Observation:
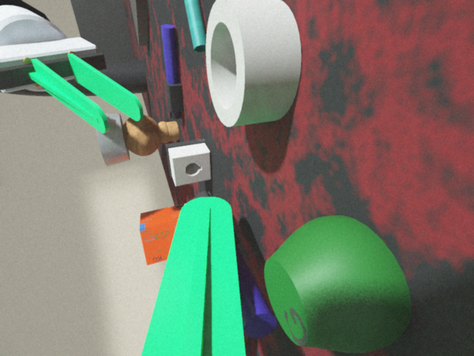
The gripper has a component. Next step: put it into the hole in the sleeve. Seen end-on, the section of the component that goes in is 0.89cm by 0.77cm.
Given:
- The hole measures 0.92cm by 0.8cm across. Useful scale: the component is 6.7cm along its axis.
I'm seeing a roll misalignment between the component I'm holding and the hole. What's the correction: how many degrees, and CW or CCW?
29.5° CW
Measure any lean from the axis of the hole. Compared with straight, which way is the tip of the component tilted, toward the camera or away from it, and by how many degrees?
Away from the camera, 5.2°
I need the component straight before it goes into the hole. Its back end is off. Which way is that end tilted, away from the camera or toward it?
Toward the camera.
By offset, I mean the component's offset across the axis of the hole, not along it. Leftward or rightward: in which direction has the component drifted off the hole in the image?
Leftward
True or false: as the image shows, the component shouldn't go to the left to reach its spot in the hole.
True
